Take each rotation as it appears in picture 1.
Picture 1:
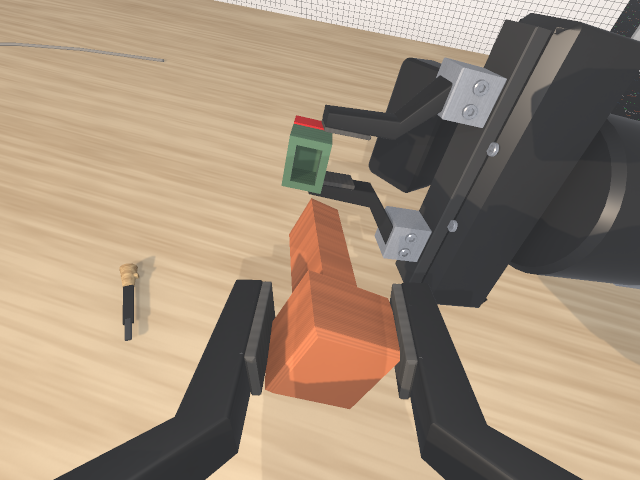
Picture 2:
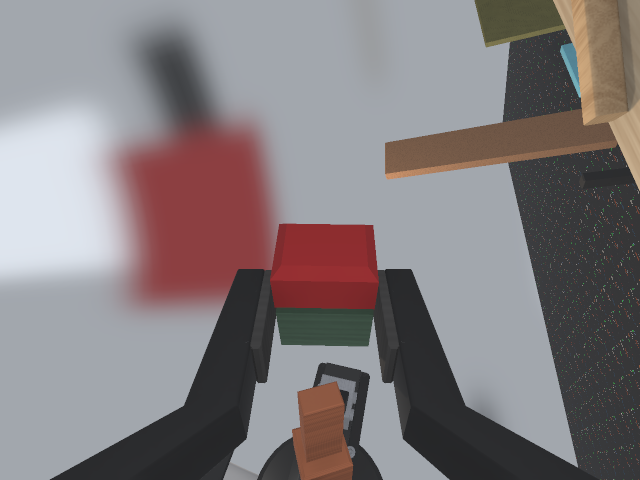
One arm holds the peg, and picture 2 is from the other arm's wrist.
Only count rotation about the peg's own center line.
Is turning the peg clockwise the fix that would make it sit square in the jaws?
No
